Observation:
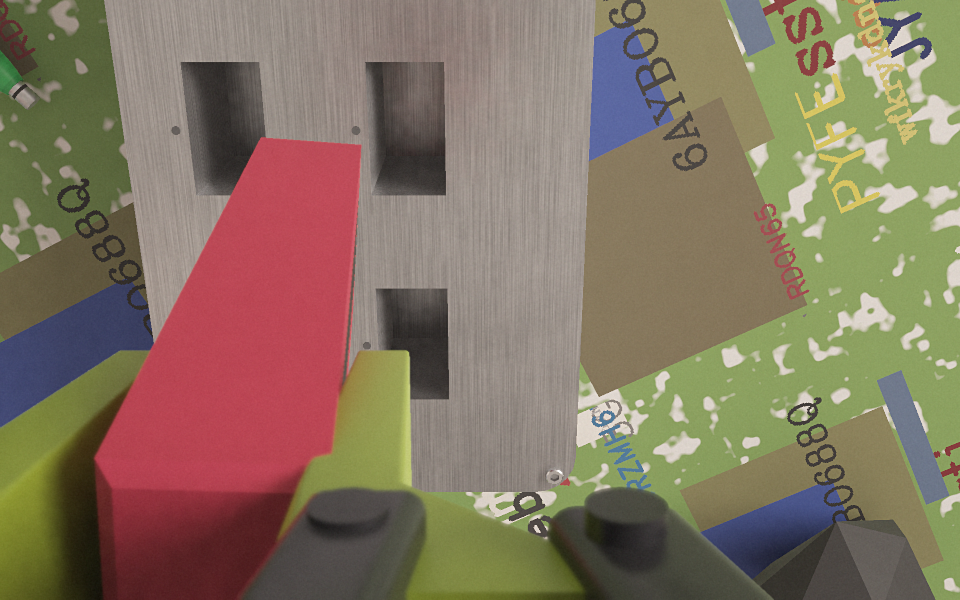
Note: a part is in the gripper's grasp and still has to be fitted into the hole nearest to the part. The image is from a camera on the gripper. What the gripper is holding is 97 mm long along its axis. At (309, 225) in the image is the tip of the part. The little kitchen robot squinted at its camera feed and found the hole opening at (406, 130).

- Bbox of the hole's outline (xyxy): [365, 61, 446, 195]
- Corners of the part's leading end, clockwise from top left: (270, 144), (352, 150), (345, 299), (268, 295)
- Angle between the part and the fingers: 11.0°
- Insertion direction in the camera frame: [0.00, -0.38, 0.92]
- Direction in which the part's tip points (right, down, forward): [-0.09, -0.38, 0.92]

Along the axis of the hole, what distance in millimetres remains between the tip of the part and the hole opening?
Unclear when looking along the axis: probably 53 to 76 mm. A side view would settle it.
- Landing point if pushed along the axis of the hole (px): (357, 135)

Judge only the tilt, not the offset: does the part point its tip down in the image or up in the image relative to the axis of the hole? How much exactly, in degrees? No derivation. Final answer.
0.0°

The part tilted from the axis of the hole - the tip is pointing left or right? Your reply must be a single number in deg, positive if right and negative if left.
-5.3

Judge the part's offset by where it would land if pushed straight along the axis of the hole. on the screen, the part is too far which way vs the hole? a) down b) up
a

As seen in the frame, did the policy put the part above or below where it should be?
Below

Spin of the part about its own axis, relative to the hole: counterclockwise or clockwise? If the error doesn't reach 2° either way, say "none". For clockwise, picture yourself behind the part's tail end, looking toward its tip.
Clockwise

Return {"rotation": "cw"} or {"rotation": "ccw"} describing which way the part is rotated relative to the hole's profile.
{"rotation": "cw"}

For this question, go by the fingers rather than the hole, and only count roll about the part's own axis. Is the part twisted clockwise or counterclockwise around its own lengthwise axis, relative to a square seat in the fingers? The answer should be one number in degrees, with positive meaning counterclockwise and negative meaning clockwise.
-5.6
